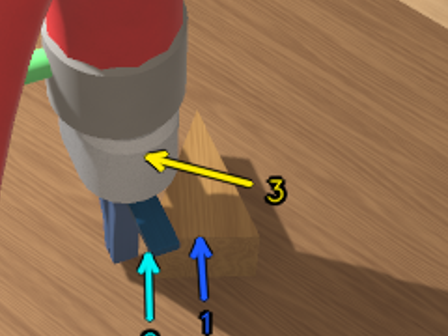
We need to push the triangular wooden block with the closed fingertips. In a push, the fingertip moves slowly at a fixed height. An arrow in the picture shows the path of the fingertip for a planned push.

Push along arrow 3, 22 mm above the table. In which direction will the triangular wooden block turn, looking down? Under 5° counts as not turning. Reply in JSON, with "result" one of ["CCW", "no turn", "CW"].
{"result": "CCW"}
